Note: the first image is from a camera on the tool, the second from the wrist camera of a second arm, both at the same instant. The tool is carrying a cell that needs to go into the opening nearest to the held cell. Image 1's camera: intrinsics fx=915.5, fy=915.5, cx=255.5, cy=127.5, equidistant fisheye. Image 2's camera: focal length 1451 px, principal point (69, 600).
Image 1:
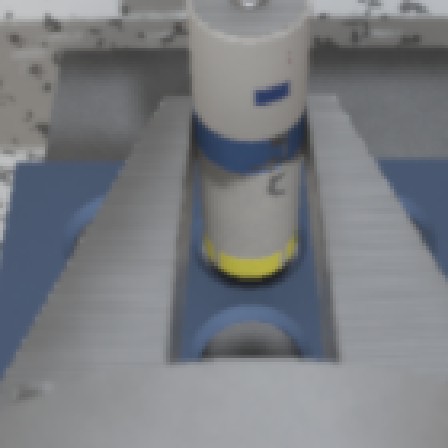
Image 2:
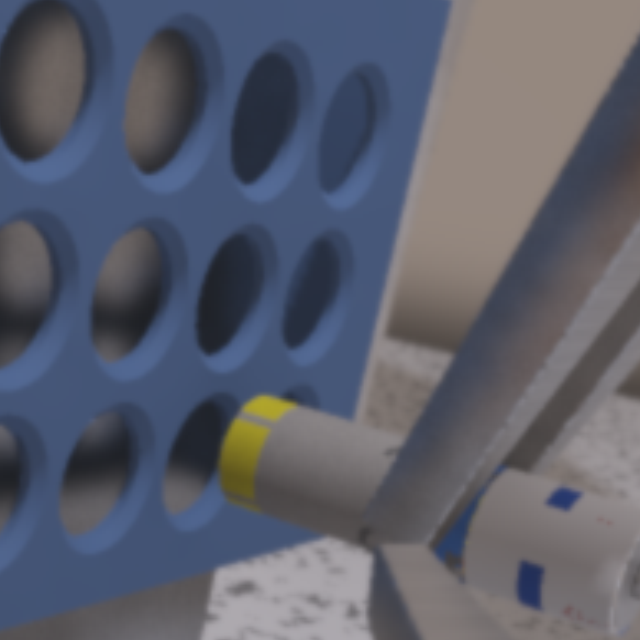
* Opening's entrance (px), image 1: (249, 240)
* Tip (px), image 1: (250, 238)
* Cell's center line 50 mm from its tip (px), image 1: (249, 66)
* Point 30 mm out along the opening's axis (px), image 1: (248, 152)
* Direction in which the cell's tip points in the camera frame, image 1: [0.00, 0.63, 0.78]
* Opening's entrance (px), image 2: (205, 462)
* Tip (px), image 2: (248, 449)
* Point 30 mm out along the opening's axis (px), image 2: (363, 515)
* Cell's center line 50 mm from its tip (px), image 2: (538, 543)
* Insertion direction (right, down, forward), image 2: [-0.78, -0.33, 0.54]
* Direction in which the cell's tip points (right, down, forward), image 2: [-0.77, -0.33, 0.54]
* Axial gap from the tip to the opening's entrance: 7.6 mm
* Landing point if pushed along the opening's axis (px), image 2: (210, 437)
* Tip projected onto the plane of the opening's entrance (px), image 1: (250, 258)
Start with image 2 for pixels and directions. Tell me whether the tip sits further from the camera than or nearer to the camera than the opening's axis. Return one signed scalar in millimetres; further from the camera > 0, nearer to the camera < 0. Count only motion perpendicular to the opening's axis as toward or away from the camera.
-1.2
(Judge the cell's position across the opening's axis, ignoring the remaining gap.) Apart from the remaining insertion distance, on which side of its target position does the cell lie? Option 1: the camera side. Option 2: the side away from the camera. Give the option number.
1
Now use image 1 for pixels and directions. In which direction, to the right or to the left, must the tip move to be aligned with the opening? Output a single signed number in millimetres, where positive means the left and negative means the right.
0.1
